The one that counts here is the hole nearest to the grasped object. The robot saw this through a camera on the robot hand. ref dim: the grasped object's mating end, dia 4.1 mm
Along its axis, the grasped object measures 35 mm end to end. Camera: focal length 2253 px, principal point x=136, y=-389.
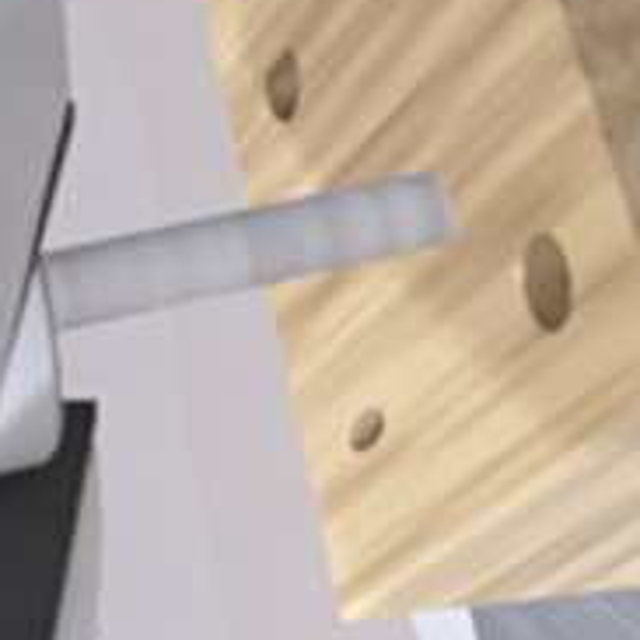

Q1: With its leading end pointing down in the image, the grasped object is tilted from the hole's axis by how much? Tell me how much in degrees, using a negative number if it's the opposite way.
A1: -8
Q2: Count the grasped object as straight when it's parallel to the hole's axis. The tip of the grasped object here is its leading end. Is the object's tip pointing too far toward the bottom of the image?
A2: No
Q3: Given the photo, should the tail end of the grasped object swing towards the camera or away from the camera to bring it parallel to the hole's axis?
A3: Towards
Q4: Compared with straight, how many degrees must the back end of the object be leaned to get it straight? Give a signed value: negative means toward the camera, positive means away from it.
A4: -7°
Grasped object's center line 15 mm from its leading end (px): x=180, y=263
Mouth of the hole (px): x=542, y=282
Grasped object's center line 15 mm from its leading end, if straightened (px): x=187, y=219
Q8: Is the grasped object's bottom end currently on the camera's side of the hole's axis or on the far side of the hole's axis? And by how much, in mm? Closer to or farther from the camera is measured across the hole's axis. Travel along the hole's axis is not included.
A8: 4.5 mm to the far side
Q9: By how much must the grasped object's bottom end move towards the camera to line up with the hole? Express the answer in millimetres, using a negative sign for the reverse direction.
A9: 4.5
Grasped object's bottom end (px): x=437, y=206
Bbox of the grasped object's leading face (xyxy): [421, 169, 454, 244]
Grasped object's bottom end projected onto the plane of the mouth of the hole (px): x=491, y=204
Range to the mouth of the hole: 12.7 cm
